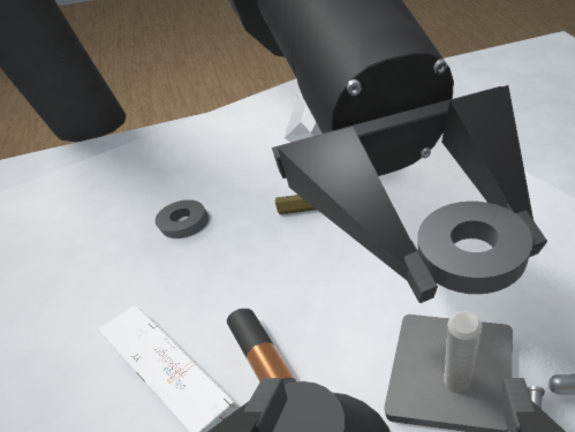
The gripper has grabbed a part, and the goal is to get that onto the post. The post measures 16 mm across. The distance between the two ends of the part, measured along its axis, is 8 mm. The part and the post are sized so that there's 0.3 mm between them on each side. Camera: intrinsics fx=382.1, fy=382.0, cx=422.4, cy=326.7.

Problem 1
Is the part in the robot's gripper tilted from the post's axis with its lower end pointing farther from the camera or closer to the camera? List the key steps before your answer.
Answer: Lower end at (472, 253)
10 mm back along its center line: (475, 232)
If it were straight, that would be at (475, 233)
The difference has a component of 0.8 px farther from the camera
At about 2.03 px/mm, that's 0.8 / 2.03 = 0.4 mm
Its top leans asin(0.4 / 10) = 2° that way, so its lower end points closer to the camera
Final answer: Closer
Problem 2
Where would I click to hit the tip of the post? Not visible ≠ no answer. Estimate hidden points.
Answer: (465, 322)
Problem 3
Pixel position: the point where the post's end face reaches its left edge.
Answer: (452, 321)
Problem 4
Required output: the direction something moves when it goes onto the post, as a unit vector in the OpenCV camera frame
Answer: [0.02, 0.56, 0.83]
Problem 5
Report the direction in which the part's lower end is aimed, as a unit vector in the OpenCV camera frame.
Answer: [0.02, 0.59, 0.81]
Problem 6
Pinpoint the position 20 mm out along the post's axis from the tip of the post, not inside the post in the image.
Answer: (468, 295)
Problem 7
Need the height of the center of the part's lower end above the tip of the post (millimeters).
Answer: 44.8 mm
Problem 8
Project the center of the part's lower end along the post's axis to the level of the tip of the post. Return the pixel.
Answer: (463, 323)
